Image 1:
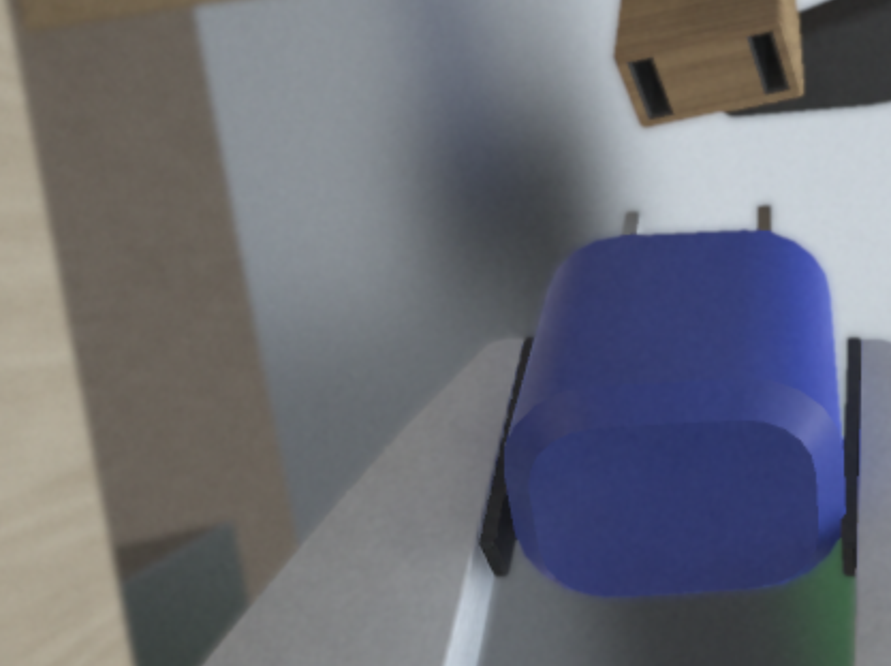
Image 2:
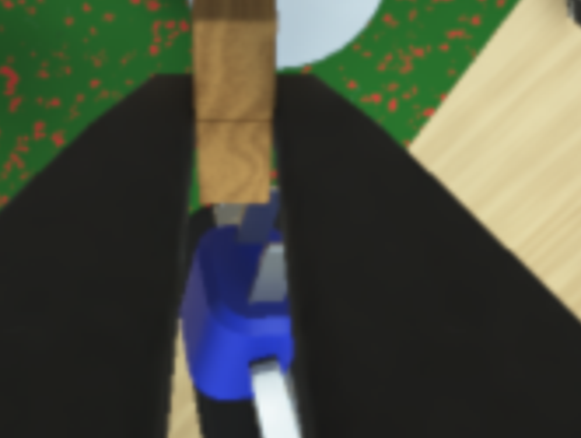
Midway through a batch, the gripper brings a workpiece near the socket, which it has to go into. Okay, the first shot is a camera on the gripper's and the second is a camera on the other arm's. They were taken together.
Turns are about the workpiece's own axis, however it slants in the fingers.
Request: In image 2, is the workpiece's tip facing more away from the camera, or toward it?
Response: toward
